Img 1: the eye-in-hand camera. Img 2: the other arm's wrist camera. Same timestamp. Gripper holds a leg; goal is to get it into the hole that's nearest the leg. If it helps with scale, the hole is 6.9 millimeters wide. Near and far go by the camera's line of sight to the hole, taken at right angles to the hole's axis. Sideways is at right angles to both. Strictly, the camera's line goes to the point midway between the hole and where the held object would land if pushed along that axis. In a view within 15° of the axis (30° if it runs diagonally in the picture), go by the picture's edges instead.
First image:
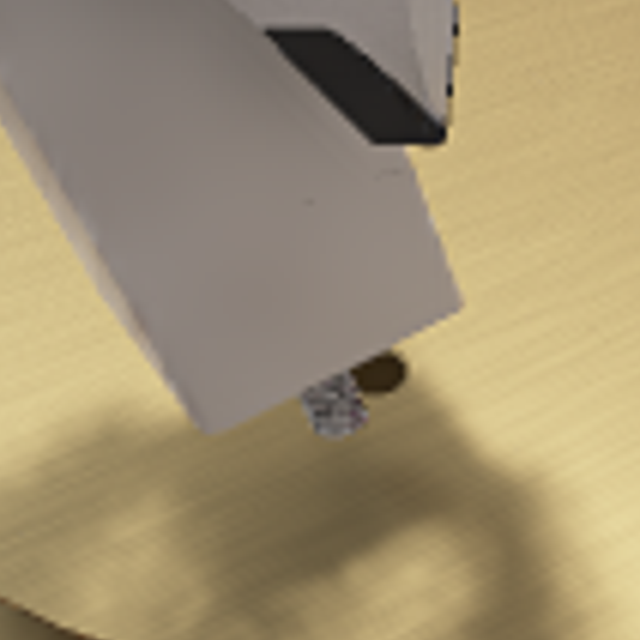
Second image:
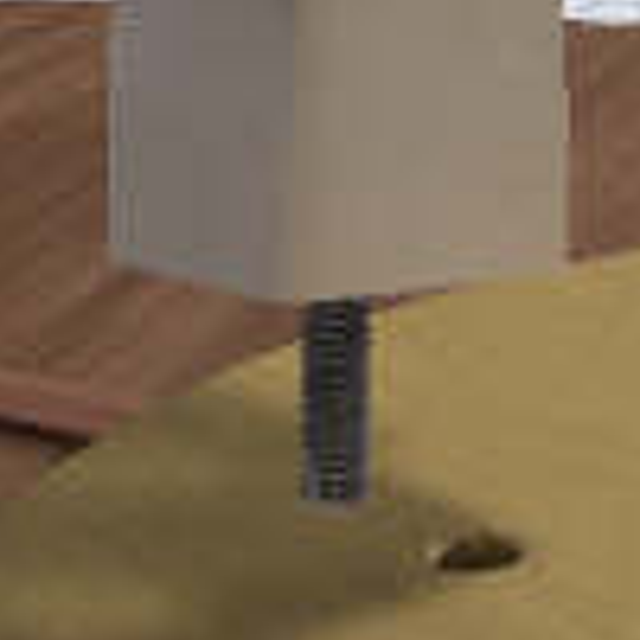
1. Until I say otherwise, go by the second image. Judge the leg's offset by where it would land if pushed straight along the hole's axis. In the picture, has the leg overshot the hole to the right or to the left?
It has overshot to the left.
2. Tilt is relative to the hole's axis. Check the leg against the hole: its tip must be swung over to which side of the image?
Right
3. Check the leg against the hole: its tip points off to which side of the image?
Left
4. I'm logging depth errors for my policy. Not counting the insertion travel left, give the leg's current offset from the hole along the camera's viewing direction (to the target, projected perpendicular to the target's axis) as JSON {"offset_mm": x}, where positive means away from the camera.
{"offset_mm": 1.9}
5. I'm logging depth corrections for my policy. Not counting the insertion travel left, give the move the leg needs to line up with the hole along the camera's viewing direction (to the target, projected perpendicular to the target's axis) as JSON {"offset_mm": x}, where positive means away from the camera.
{"offset_mm": -1.9}
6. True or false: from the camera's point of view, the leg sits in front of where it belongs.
False
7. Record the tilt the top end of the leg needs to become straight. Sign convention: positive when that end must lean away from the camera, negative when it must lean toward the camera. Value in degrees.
-9°
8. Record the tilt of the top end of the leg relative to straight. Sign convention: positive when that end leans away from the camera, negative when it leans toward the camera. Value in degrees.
9°
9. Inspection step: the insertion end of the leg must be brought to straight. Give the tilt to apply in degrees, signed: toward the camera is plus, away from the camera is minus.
-9°
